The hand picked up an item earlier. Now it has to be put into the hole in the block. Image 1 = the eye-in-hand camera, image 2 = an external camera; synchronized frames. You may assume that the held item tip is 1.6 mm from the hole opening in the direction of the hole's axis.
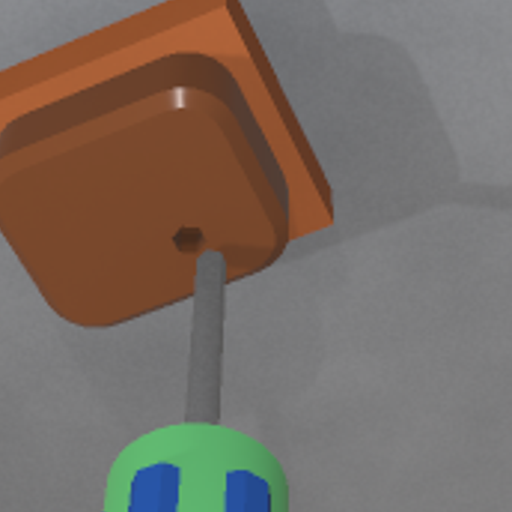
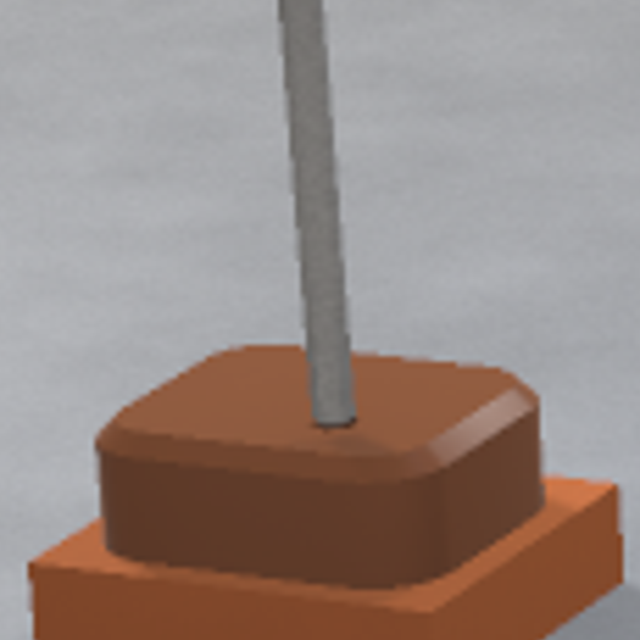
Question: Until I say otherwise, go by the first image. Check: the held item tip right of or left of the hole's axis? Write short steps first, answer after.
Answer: Tip at (211, 260), hole at (189, 240)
Gap along the axis ≈ 1.6 mm
Pushed straight in, it lands at (212, 254)
Its miss has a component of 23.5 px right
Scale that way ≈ 7.28 px/mm
Offset = 23.5 / 7.28 = 3.2 mm
=> right
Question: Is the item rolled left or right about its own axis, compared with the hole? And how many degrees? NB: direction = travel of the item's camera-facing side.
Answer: Unclear from this view: somewhere between 2° left and 26° right. I'd look again from closer, or from another side.
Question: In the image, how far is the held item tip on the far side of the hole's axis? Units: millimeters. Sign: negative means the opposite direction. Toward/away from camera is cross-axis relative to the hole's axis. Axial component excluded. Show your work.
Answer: The first image: tip at (211, 260), hole at (189, 240)
The second image: tip at (334, 419), hole at (335, 422)
Let g be the gap along the axis, d the offset away from the first image's camera, and s the offset to the right in the first image
s ≈ 3.2 mm
In the first image it looks 2.5 mm out along the axis: 0.55 g + 0.84 d - 0.01 s = 2.5
In the second image it looks 0.3 mm out along the axis: 0.95 g - 0.16 d - 0.27 s = 0.3
Solving: g = 1.6 mm, d = 2.0 mm
=> 2.0
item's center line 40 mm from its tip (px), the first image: (200, 455)
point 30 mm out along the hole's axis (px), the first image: (179, 376)
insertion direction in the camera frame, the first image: [-0.01, -0.57, 0.82]
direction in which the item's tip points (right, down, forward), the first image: [0.00, -0.57, 0.82]
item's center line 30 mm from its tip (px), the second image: (309, 107)
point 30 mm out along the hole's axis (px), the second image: (312, 112)
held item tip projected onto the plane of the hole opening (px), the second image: (335, 435)
